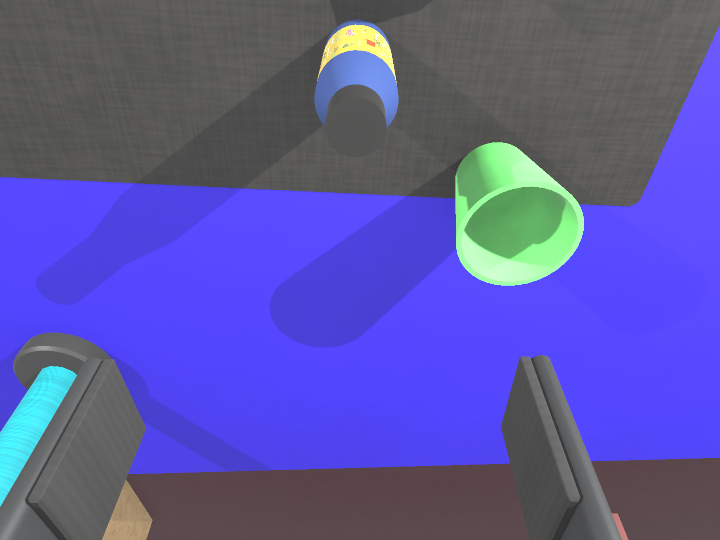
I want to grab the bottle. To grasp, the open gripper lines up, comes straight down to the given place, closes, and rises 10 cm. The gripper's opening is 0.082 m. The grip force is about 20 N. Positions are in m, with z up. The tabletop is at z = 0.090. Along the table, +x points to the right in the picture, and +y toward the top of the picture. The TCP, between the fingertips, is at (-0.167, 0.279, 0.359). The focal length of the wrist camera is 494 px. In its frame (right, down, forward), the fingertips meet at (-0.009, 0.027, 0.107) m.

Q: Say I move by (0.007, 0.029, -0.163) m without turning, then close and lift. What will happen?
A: The fingers miss it, and close on air.
